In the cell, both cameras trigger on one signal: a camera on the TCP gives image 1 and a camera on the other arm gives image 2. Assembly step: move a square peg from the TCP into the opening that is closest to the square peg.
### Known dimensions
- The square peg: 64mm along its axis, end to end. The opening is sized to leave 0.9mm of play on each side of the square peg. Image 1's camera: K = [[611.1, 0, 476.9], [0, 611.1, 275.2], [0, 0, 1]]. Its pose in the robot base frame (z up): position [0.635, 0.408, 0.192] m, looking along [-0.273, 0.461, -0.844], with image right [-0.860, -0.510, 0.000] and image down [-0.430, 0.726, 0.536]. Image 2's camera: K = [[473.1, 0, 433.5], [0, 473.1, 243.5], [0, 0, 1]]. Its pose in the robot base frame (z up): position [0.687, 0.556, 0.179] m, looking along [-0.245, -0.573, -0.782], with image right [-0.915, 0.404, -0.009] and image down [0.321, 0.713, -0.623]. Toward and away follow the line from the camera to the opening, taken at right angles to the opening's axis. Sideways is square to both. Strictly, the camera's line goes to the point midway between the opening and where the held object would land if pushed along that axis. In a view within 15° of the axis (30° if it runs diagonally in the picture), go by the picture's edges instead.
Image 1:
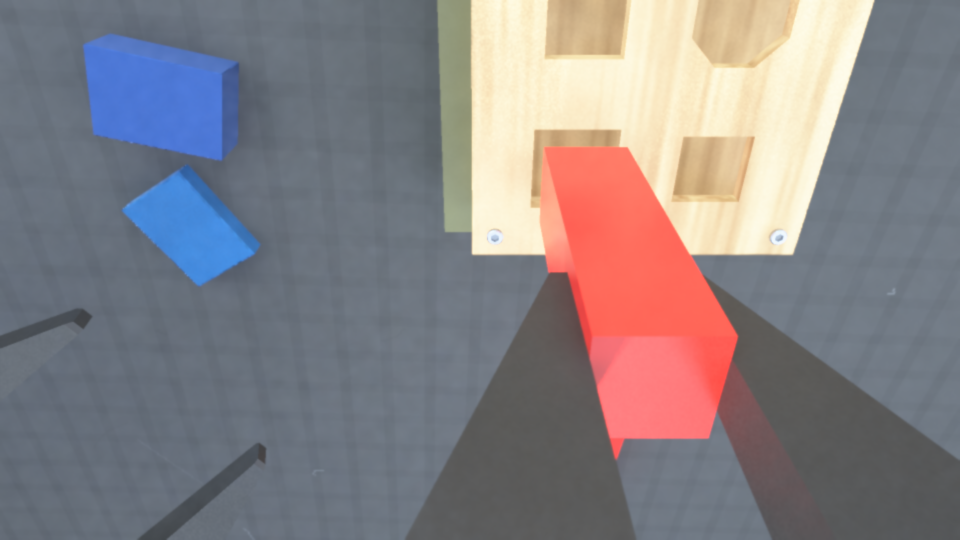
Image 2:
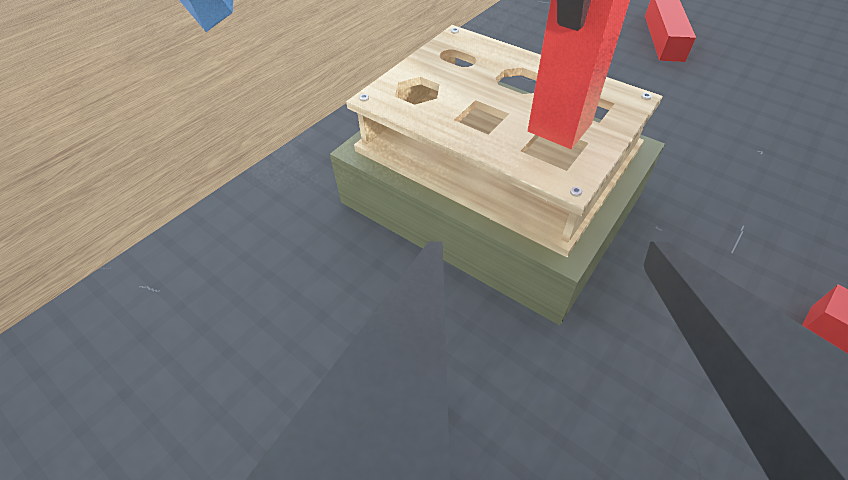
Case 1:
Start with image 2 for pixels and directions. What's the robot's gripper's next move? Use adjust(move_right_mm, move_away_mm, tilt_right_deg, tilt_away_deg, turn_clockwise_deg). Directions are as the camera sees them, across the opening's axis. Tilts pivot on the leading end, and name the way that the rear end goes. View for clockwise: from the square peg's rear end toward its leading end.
adjust(-0.1, -0.5, 0, 0, 0)
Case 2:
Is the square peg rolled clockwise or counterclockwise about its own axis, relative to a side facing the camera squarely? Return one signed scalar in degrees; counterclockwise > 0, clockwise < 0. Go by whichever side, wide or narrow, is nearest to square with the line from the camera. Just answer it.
-18
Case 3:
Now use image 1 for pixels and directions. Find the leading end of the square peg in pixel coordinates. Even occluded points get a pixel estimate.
[581, 185]
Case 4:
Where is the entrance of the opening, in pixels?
[574, 170]
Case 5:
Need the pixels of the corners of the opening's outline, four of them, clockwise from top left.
[534, 129], [621, 129], [611, 208], [530, 208]
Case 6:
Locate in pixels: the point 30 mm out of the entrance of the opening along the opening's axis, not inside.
[595, 232]
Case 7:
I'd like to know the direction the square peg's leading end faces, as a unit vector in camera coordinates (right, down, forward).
[0.00, -0.54, 0.84]
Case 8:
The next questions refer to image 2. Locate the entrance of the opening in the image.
[554, 147]
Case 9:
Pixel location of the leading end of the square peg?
[559, 127]
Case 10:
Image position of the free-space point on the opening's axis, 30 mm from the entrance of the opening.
[571, 76]
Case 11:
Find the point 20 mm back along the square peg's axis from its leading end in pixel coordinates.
[571, 79]
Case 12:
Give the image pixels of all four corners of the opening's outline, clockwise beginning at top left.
[543, 125], [588, 142], [566, 171], [520, 151]
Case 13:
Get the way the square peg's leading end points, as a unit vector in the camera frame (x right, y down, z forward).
[0.01, 0.62, 0.78]
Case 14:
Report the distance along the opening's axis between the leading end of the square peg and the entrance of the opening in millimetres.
9 mm
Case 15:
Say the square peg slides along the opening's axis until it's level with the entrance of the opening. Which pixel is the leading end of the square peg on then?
[555, 146]
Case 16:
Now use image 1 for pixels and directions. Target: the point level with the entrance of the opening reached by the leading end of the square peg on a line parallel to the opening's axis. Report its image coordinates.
[576, 169]
